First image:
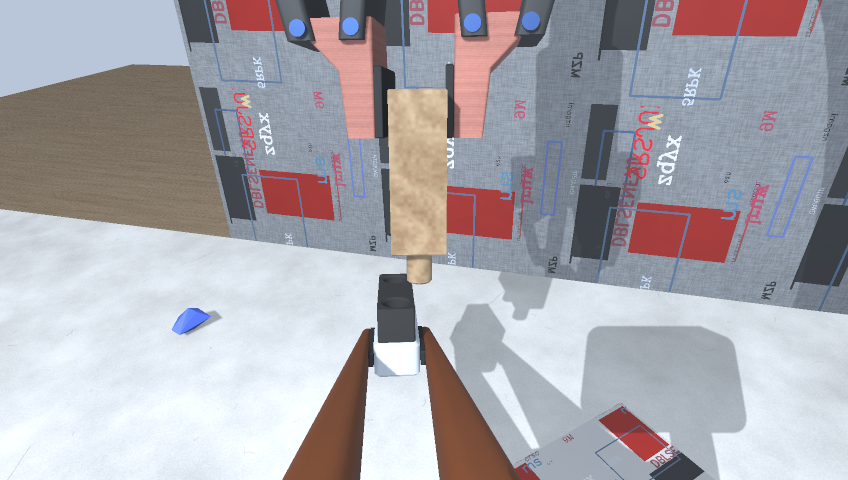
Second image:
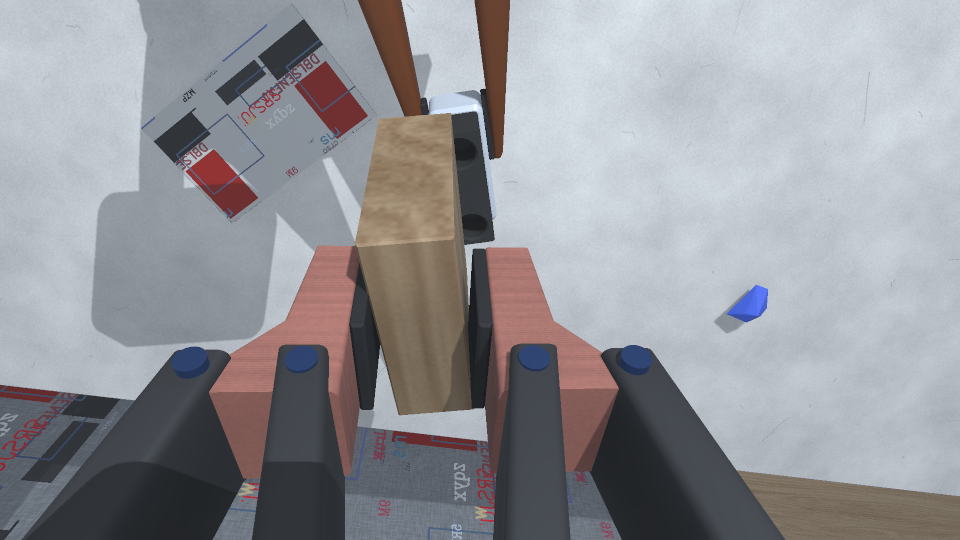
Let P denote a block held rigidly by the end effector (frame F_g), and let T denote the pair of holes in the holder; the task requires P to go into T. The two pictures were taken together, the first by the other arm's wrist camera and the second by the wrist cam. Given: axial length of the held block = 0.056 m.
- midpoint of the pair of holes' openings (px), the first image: [395, 289]
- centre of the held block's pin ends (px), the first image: [419, 268]
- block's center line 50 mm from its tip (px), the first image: [418, 111]
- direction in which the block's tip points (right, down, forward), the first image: [0.01, 0.97, 0.26]
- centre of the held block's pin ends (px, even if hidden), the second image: [428, 177]
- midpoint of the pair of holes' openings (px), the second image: [466, 192]
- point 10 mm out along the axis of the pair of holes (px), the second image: [467, 212]
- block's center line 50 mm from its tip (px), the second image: [423, 316]
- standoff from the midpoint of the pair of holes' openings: 12.1 mm
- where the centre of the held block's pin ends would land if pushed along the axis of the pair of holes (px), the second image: [429, 154]
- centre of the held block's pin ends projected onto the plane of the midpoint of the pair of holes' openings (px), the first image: [420, 302]
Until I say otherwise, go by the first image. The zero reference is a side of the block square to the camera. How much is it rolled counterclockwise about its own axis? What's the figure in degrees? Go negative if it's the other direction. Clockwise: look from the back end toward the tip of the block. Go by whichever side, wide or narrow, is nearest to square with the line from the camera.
-0.8
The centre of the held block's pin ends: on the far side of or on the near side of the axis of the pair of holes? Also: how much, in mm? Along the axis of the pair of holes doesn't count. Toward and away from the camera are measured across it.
near side, 13.4 mm
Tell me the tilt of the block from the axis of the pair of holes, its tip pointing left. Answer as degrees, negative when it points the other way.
+0.1
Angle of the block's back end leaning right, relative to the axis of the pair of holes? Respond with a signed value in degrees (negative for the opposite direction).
+0.1
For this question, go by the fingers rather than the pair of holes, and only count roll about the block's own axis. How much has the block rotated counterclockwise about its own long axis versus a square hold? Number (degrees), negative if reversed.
+6.7
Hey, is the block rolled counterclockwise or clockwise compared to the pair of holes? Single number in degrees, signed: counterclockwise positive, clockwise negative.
-3.8
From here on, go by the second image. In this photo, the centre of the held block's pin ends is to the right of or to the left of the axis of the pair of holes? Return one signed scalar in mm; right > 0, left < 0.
-10.1
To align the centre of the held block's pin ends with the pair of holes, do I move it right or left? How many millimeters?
right, 10.1 mm
